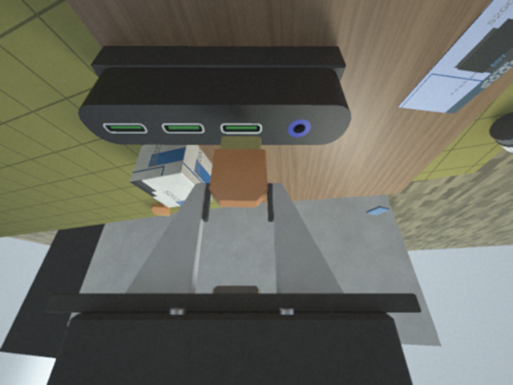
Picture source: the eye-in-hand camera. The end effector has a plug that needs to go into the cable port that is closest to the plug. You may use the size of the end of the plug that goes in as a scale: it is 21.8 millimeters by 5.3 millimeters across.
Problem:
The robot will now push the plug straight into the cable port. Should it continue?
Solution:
Yes. It's lined up and straight, so guide it straight in.
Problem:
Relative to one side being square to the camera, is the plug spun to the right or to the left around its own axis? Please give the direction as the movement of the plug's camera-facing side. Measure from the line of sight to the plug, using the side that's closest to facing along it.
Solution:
Left
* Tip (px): [241, 139]
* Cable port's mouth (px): [241, 128]
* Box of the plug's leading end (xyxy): [221, 136, 260, 143]
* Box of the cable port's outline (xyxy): [222, 124, 260, 132]
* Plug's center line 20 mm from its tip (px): [239, 168]
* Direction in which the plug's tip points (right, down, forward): [0.01, -0.89, 0.47]
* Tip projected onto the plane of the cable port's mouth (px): [241, 128]
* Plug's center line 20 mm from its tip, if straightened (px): [240, 168]
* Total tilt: 0.2 deg
